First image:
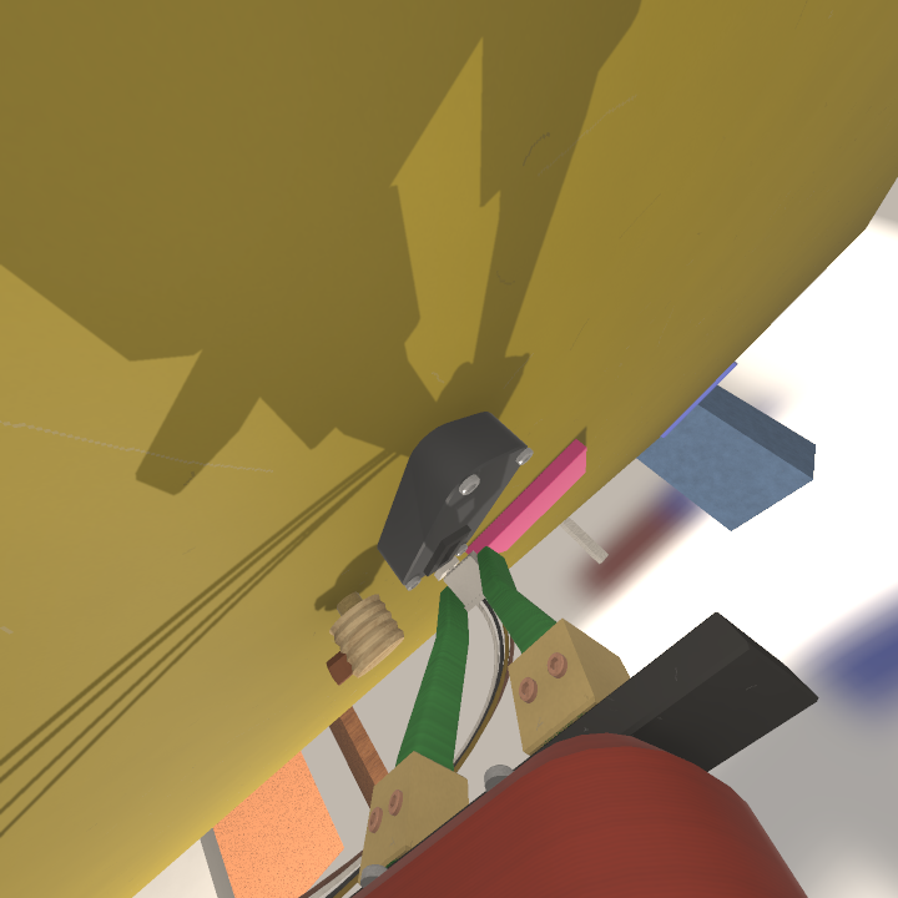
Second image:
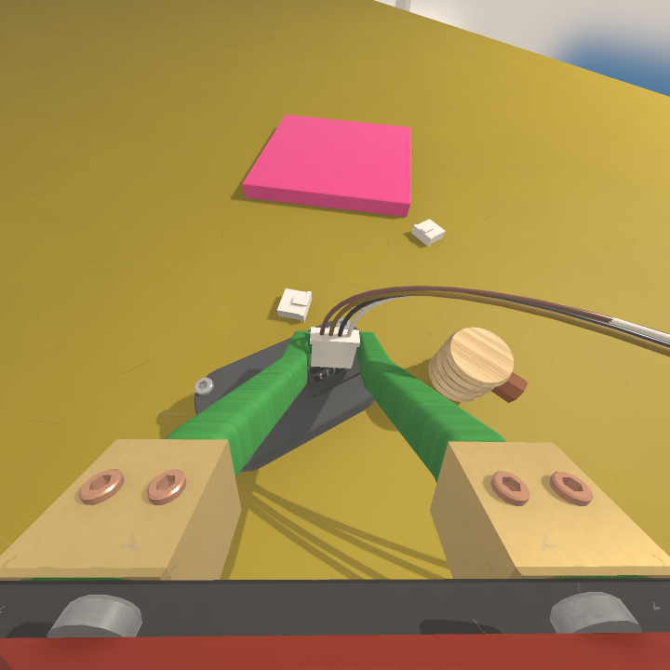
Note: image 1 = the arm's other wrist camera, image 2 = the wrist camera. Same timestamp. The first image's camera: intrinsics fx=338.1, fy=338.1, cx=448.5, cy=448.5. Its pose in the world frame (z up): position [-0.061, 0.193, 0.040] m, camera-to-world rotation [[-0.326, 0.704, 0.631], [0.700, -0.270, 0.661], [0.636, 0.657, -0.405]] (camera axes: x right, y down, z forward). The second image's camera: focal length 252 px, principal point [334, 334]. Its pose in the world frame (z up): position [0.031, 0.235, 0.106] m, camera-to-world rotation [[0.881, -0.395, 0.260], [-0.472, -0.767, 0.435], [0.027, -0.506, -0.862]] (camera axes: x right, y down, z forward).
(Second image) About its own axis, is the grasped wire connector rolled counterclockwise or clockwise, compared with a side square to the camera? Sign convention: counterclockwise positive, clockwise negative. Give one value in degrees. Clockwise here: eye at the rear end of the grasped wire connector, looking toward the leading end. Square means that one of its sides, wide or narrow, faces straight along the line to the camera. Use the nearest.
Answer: 7

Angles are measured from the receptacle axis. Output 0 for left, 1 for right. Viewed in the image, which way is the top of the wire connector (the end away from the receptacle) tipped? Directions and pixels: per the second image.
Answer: 1

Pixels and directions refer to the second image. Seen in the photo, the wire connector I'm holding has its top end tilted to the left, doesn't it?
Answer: No

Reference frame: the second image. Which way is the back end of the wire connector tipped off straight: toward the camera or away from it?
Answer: The back end is tipped away from the camera.

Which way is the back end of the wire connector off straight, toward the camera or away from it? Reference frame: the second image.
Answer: Away from the camera, by 14°.

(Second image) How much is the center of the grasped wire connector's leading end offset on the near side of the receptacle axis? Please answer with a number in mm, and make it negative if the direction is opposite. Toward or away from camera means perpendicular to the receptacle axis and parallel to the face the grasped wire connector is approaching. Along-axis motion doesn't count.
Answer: -0.2

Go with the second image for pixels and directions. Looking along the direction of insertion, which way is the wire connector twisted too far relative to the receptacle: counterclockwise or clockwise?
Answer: clockwise

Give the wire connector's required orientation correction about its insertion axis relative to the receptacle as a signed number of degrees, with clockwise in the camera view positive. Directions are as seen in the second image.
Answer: -28°

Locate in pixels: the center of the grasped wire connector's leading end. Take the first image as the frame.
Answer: [458, 564]

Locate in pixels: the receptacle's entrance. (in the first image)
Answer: [449, 554]

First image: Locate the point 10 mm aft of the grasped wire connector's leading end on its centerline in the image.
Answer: [476, 585]

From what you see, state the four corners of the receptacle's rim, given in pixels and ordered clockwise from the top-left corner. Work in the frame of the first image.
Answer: [450, 547], [461, 539], [447, 560], [437, 567]

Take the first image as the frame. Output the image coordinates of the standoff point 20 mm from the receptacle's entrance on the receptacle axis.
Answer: [484, 597]

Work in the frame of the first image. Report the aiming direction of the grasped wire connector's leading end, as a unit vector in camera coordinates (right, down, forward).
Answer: [-0.68, -0.72, 0.17]

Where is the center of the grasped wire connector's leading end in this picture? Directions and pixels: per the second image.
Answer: [331, 362]

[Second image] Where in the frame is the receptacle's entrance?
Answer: [331, 367]

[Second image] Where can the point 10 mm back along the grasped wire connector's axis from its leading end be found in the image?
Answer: [333, 344]

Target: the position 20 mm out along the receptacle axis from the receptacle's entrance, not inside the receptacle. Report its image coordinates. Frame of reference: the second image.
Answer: [331, 343]

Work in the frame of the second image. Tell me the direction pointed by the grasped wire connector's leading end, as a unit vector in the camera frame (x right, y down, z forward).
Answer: [-0.10, 0.69, 0.71]

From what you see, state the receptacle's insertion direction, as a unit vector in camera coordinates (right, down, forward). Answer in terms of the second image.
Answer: [-0.03, 0.51, 0.86]

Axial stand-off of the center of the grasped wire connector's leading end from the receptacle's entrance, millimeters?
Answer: 5.3 mm

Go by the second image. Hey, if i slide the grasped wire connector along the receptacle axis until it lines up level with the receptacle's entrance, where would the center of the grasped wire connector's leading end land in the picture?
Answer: [330, 367]

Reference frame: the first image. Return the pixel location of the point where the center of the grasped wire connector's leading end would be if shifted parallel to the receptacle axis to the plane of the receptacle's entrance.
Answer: [449, 553]
